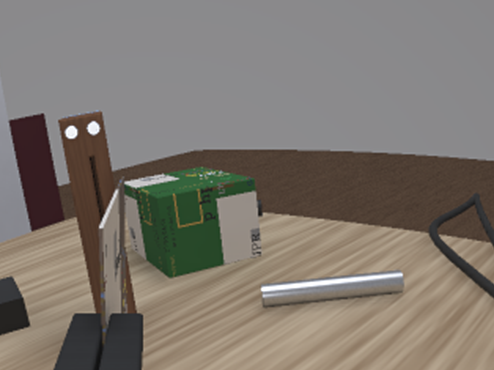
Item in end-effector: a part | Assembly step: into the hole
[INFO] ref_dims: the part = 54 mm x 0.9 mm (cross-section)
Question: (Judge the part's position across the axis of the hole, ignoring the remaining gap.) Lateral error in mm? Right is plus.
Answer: 7.2 mm
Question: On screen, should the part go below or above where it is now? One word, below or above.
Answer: above
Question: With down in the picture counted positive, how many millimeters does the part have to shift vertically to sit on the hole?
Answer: -7.2 mm
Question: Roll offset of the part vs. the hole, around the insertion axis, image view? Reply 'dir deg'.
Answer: cw 9
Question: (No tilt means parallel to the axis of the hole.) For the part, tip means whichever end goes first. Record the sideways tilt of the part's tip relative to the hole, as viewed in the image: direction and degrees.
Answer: Right, 7°
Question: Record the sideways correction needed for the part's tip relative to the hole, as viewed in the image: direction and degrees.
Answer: Left, 7°
